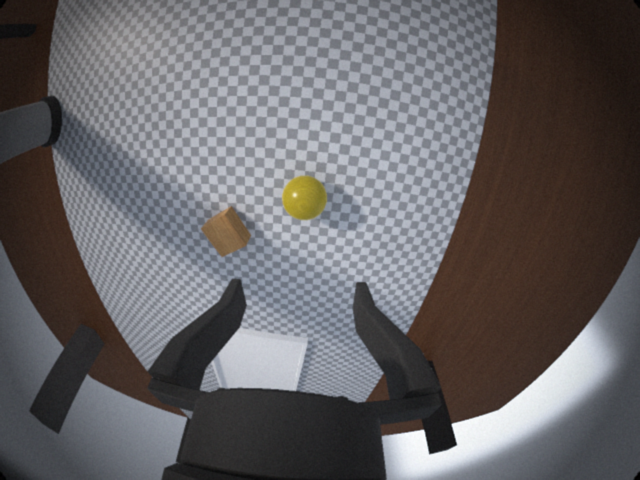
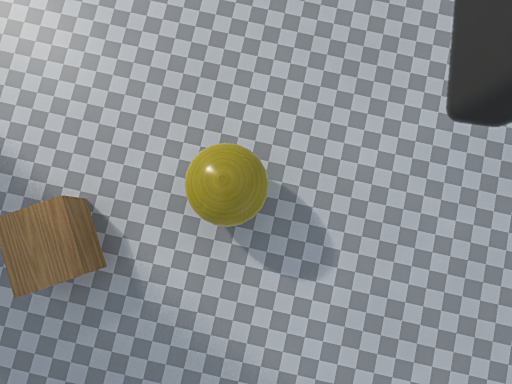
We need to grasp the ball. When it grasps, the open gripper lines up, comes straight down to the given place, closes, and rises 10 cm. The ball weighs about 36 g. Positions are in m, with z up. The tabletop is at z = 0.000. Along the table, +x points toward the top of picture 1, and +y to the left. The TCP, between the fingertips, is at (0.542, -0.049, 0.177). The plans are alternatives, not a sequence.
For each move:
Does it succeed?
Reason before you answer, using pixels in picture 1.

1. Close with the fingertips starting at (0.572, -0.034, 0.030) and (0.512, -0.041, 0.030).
Open fingertips: (293, 170) and (302, 222)
Their height above the table: 0.030 m
Way in: clear.
The fingers overlap it by 0.019 m from their tips.
Width at the pads: 0.046 m
Once gripped, the pads press on it about 10° from head-on.
Weight: about 36 g
Center of mass: (304, 197), 0.006 m horizontally from the middle of where it's gripped
The pads can hold that.
Answer: Yes.

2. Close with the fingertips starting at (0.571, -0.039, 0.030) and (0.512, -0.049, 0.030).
Open fingertips: (298, 170) and (309, 222)
Their height above the table: 0.030 m
Way in: clear.
The fingers overlap it by 0.019 m from their tips.
Width at the pads: 0.046 m
Once gripped, the pads press on it about 10° from head-on.
Weight: about 36 g
Center of mass: (304, 197), 0.001 m horizontally from the middle of where it's gripped
The pads can hold that.
Answer: Yes.
